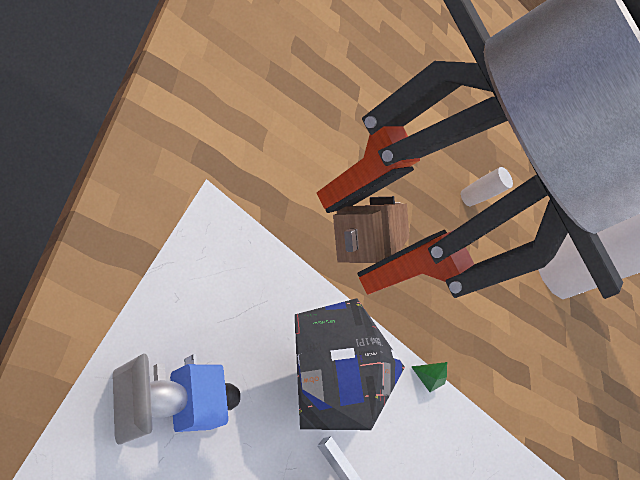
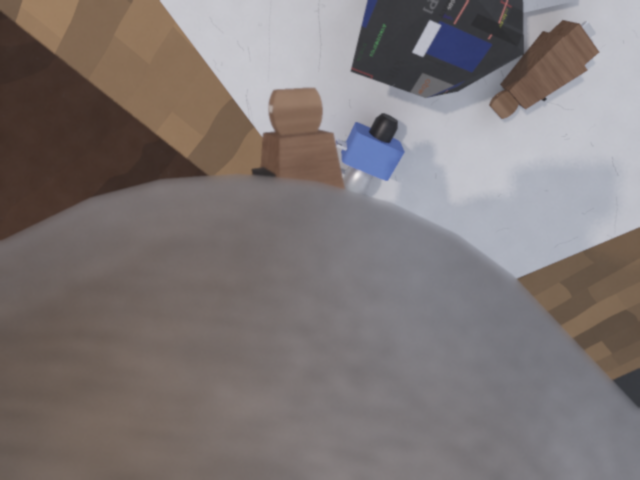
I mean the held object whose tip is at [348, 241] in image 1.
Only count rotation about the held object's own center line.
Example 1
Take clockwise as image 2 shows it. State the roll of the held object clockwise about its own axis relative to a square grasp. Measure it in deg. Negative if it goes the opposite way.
-26
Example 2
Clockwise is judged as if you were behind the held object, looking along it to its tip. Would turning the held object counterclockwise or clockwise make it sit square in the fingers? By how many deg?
Clockwise, 26°
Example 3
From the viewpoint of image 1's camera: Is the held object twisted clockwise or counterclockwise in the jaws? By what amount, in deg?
Clockwise, 26°
